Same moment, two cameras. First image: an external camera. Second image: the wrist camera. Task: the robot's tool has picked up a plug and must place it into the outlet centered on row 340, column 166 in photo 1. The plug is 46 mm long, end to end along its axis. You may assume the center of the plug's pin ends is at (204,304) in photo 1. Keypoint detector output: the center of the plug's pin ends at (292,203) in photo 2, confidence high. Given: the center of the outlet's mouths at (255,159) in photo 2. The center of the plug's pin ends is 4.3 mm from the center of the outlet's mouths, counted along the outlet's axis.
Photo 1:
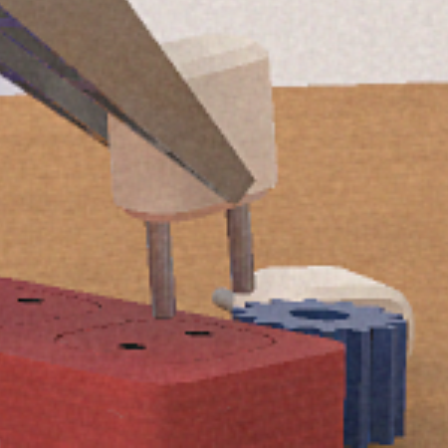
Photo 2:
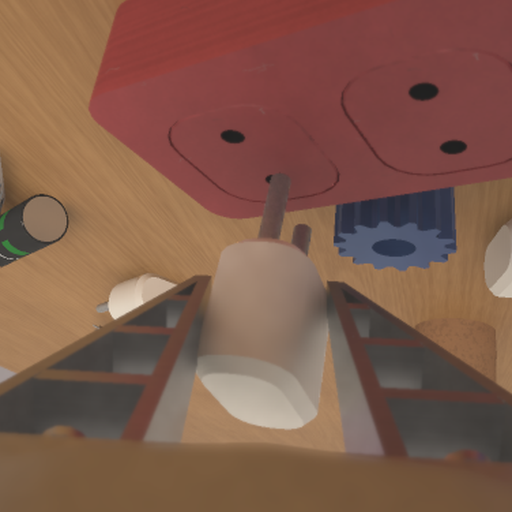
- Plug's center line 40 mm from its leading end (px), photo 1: (188,84)
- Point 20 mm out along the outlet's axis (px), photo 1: (169,224)
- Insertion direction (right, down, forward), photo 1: [-0.04, 1.00, -0.09]
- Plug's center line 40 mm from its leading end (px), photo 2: (260,371)
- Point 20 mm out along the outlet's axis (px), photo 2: (244,243)
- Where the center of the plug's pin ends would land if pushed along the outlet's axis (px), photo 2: (294,187)
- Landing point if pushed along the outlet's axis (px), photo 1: (203,328)

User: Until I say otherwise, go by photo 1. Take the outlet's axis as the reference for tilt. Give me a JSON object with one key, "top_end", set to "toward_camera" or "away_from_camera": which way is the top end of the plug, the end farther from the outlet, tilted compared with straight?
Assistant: {"top_end": "toward_camera"}

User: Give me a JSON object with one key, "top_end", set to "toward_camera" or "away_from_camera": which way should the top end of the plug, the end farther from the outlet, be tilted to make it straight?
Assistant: {"top_end": "away_from_camera"}

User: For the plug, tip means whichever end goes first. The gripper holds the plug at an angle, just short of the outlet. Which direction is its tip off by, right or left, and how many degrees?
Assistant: Right, 6 degrees

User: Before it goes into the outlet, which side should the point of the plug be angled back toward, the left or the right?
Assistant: It should be angled back toward the left.

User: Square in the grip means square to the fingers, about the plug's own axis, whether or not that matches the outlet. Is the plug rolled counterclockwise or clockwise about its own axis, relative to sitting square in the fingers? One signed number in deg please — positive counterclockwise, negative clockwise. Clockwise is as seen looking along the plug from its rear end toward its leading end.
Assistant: 18

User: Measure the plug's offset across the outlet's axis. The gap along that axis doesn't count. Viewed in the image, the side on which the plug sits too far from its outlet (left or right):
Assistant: Right

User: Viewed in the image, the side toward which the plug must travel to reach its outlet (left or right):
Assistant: Left

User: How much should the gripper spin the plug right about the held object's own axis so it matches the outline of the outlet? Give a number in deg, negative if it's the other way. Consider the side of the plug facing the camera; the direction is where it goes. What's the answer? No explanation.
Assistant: 11

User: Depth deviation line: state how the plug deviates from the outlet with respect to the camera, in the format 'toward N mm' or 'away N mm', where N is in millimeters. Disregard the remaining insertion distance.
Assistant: away 12.5 mm
